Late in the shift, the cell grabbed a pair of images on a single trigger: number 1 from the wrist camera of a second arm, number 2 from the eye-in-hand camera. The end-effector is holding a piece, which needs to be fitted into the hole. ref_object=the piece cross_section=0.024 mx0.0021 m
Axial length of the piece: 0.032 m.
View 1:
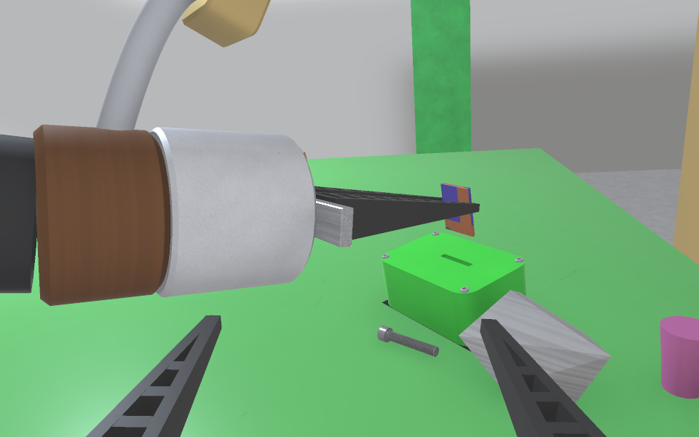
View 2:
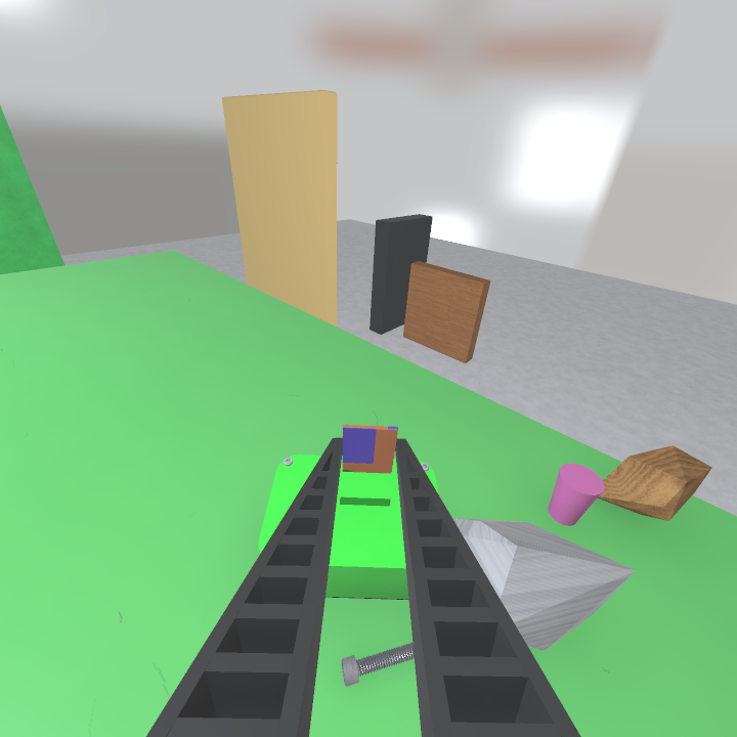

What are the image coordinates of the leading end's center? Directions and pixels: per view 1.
(459, 232)
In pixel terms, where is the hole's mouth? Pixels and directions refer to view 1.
(456, 259)
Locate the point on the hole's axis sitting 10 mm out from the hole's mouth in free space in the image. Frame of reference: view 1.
(454, 246)
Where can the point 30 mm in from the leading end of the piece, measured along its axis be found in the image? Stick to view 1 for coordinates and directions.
(455, 188)
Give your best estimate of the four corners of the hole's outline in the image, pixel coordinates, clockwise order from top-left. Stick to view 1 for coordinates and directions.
(440, 256), (444, 253), (473, 264), (468, 266)
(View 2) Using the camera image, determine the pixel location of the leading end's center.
(367, 471)
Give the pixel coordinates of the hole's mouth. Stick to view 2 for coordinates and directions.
(365, 501)
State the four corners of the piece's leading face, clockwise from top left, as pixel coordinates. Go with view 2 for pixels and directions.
(342, 468), (391, 470), (391, 473), (342, 471)
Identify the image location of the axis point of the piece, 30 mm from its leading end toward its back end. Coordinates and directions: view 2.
(370, 430)
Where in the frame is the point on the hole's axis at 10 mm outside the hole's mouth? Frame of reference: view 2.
(366, 490)
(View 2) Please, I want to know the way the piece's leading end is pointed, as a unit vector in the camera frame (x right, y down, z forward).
[-0.05, 0.78, 0.62]
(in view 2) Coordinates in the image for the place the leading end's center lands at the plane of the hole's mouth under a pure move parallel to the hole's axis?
(365, 491)
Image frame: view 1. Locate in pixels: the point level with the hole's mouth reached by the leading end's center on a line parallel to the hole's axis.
(462, 256)
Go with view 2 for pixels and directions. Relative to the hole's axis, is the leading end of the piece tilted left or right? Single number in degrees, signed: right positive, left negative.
0
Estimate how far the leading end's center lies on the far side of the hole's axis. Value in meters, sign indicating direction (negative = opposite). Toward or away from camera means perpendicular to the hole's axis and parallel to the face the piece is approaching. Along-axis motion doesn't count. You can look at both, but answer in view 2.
0.0059
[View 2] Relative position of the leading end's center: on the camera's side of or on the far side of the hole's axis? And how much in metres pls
far side, 0.0059 m
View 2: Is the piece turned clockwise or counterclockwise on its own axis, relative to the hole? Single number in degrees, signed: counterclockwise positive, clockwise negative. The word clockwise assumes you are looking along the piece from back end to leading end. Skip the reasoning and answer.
0
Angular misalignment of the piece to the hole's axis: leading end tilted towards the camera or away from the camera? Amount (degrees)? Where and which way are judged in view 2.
0 deg
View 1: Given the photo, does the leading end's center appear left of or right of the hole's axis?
right
